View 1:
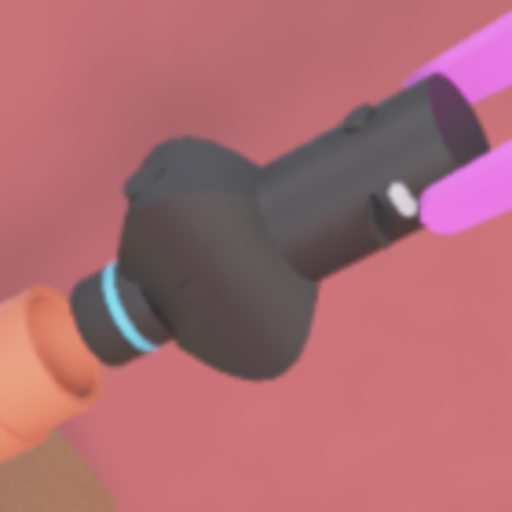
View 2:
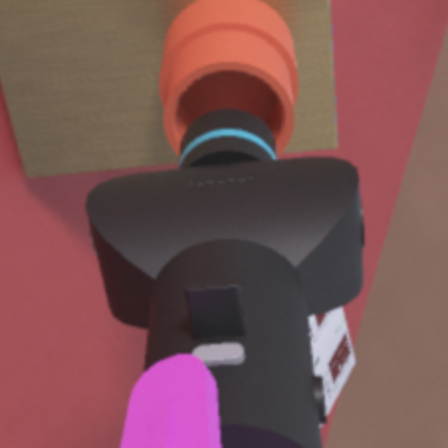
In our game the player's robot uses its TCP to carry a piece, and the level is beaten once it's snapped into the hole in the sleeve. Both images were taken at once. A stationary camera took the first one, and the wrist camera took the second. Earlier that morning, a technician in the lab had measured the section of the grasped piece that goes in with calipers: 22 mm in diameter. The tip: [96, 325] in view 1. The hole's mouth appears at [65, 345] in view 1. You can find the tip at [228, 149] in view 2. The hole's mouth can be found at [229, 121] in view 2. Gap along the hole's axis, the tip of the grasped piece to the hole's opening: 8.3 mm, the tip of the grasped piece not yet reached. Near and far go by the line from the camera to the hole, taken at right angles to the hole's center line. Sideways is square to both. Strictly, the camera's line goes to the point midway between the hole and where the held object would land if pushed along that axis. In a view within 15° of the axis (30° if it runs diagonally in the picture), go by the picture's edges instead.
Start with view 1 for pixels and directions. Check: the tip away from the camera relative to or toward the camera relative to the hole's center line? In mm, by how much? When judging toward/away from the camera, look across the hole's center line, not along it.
away, 2 mm

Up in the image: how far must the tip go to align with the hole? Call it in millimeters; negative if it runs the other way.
-1

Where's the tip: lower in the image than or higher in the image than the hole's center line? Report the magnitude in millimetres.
higher, 1 mm

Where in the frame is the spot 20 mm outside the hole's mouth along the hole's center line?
[135, 308]

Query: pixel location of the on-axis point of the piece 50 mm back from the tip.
[279, 229]

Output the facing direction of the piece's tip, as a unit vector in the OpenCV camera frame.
[-0.77, 0.32, 0.55]

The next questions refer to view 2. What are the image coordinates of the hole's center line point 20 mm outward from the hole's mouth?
[229, 167]

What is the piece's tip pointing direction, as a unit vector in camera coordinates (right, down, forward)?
[0.00, -0.56, 0.83]

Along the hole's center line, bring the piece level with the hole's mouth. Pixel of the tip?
[228, 130]

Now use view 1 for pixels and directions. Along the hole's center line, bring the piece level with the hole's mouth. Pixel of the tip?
[68, 340]
